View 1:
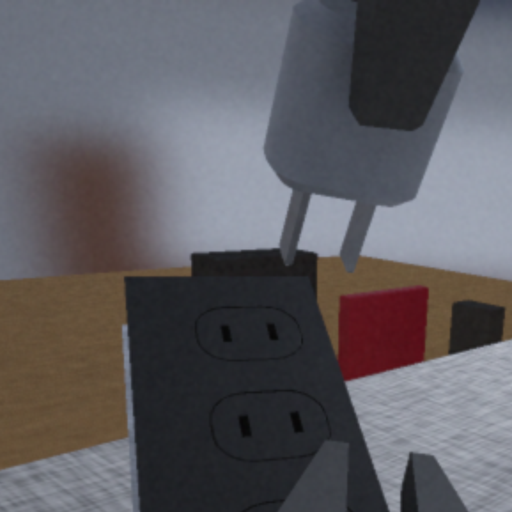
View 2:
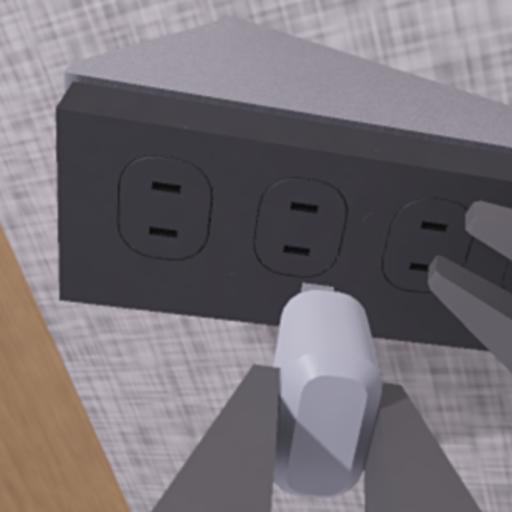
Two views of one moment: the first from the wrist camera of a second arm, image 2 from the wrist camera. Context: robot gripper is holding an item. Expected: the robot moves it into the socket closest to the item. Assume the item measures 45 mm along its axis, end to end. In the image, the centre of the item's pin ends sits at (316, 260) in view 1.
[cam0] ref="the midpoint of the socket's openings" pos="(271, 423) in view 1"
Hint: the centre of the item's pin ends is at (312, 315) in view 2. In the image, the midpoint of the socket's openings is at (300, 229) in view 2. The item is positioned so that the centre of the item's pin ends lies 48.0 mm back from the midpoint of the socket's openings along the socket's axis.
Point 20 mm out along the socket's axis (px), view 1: (277, 364)
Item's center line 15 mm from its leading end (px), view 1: (336, 192)
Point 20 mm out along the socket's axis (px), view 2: (302, 268)
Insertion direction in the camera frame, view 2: [-0.08, -0.59, 0.80]
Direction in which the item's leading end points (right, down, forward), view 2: [-0.09, -0.47, 0.88]
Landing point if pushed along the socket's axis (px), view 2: (305, 211)
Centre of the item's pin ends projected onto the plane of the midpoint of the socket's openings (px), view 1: (293, 423)
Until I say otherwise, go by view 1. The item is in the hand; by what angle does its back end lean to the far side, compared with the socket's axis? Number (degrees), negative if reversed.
2.9
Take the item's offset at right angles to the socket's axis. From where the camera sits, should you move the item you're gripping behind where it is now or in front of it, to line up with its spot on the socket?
In front
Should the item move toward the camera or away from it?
toward
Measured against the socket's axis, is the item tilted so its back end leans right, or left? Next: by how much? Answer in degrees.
7.4° right
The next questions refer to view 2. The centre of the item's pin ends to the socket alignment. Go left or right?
Left
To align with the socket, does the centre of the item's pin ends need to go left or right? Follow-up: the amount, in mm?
2 mm left
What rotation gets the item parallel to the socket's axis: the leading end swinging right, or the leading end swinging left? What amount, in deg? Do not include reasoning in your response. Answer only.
0.9° right
